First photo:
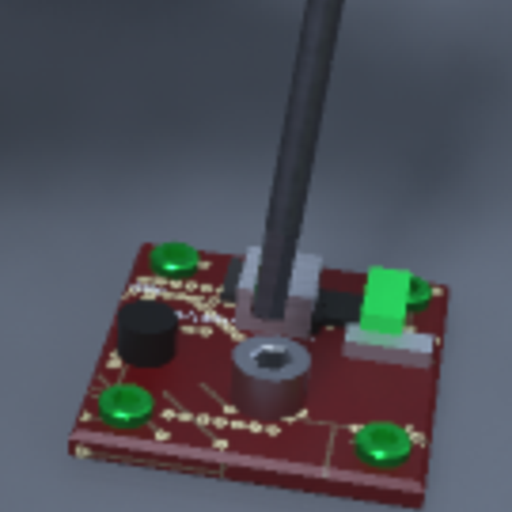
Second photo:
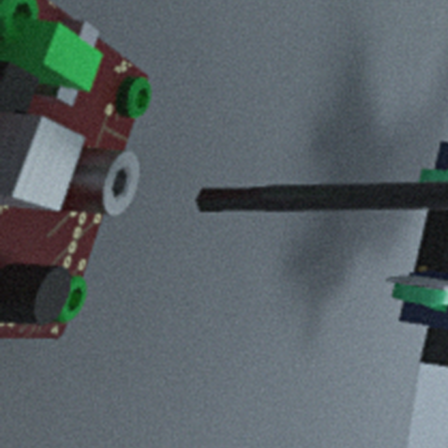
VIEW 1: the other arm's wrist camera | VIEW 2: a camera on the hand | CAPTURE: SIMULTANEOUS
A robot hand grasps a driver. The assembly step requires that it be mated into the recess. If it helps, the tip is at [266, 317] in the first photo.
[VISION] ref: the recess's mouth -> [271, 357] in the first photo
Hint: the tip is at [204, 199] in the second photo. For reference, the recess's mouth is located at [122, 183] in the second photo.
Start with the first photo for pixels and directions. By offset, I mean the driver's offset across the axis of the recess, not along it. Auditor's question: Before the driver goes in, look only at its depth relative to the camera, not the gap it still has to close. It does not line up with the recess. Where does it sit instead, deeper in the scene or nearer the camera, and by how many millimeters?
Nearer the camera, 4.7 mm

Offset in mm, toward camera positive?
4.7 mm

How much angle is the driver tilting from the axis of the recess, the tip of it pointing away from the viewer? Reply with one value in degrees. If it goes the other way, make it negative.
-21

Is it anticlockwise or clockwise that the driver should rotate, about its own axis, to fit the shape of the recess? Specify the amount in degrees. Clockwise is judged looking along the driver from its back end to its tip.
Unclear from this view: somewhere between 11° anticlockwise and 46° anticlockwise. A closer look or another angle would help.

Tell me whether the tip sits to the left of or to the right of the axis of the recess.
left

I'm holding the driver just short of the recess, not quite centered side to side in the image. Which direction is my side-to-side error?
Leftward.

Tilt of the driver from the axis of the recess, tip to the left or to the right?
left

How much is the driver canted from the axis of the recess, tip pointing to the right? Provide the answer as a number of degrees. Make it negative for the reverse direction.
-5
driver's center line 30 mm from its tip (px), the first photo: [315, 52]
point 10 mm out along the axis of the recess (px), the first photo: [278, 286]
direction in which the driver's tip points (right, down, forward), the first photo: [-0.16, 0.95, 0.25]
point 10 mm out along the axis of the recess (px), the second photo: [203, 190]
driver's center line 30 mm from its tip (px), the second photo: [399, 196]
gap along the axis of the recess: 8.7 mm
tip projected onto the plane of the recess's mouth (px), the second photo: [135, 193]
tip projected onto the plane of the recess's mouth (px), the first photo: [260, 379]

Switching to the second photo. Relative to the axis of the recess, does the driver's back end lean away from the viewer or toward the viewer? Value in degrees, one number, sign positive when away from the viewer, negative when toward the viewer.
-20

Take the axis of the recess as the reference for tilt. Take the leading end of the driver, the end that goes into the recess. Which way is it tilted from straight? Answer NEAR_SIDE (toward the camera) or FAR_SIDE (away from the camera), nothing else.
FAR_SIDE

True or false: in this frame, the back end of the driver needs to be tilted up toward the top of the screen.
False

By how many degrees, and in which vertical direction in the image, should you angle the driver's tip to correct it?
6° up
